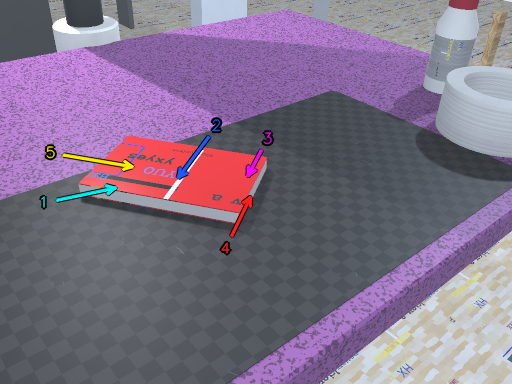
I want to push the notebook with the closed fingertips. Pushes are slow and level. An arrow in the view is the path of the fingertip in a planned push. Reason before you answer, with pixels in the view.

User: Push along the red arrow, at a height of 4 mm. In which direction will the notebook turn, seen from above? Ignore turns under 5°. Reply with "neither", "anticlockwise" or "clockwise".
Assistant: Center of mass: [178, 175]
Path: [231, 235] to [250, 197]
Looking along the push, its line passes 64 mm right of the center of mass.
Pushing on the right turns it counterclockwise.
Answer: anticlockwise
